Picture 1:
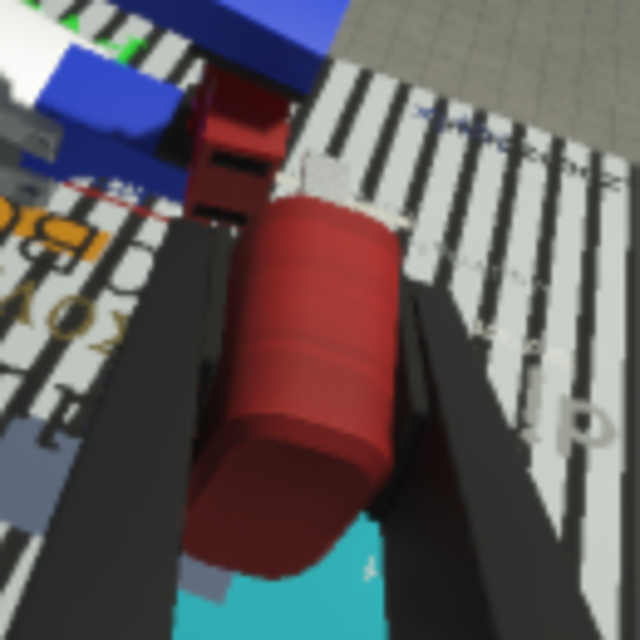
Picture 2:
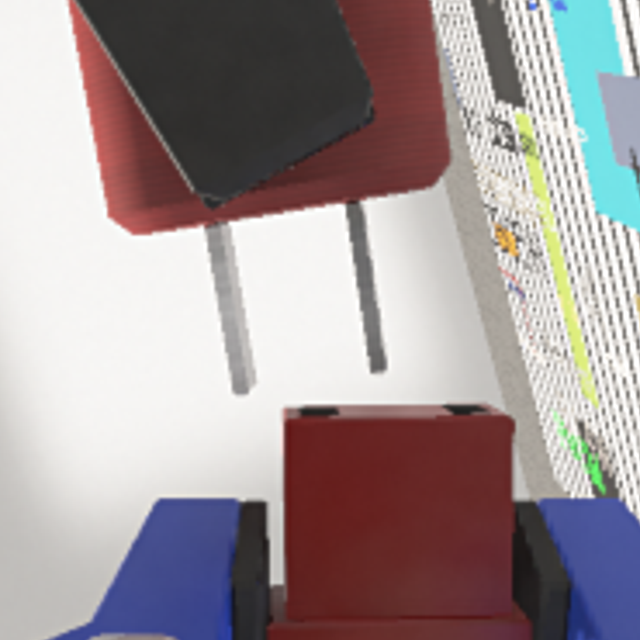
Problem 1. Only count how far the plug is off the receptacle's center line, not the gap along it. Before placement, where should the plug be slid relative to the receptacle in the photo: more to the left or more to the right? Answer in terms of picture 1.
It should be slid more to the left.

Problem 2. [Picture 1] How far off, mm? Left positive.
-10.9 mm

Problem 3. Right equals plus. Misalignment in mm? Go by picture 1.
10.9 mm

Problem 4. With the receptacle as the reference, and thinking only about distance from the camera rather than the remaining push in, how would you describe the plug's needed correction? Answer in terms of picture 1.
Further from the camera

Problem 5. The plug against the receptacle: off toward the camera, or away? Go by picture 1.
toward the camera

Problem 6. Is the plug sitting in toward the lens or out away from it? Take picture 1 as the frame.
in

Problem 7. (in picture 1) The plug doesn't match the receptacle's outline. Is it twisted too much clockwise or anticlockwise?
clockwise

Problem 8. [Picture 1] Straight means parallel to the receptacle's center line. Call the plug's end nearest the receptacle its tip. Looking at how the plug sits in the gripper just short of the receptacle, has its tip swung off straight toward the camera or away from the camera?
Its tip has swung 9° away from the camera.

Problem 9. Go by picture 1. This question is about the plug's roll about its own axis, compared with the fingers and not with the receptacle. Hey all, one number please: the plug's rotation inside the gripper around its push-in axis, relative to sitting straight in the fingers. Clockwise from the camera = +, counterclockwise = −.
6°

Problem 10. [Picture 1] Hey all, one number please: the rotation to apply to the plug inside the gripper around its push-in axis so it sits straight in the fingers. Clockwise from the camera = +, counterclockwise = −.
-6°
